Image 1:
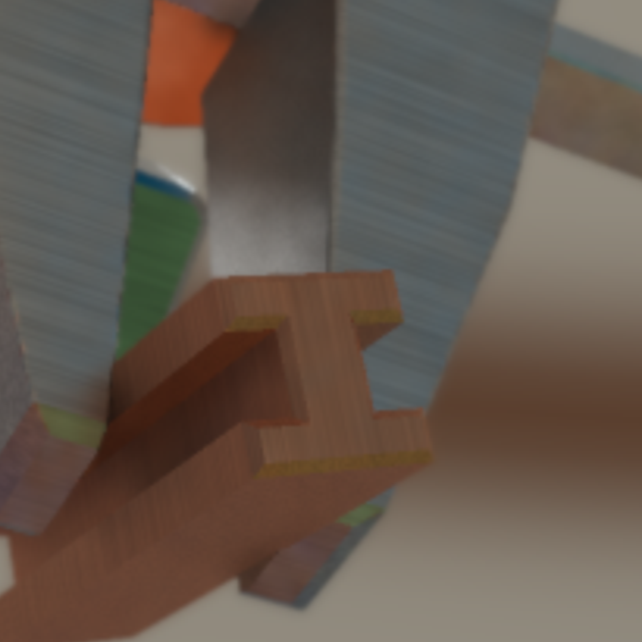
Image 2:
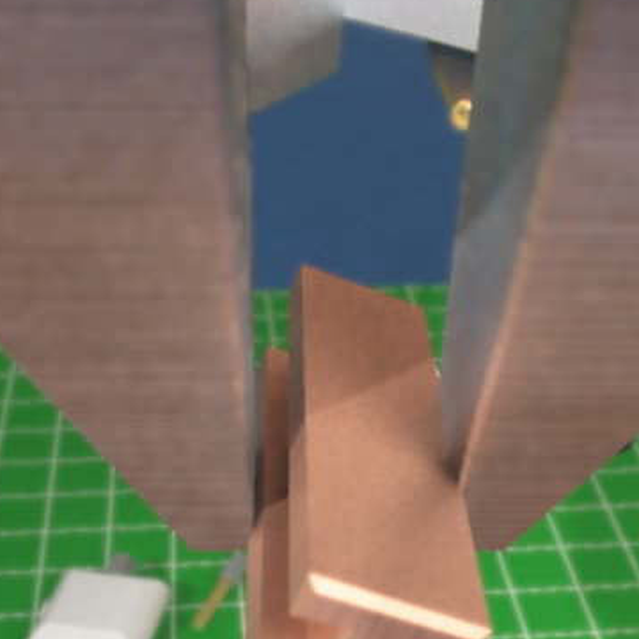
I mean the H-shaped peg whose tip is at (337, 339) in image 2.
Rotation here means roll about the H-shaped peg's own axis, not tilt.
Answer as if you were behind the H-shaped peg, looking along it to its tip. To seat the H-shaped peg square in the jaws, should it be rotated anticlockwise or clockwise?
Anticlockwise

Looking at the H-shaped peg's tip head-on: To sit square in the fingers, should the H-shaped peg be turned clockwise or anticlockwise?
Clockwise

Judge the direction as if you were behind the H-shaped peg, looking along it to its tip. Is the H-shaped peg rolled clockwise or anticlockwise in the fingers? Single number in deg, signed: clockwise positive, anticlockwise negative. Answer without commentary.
21
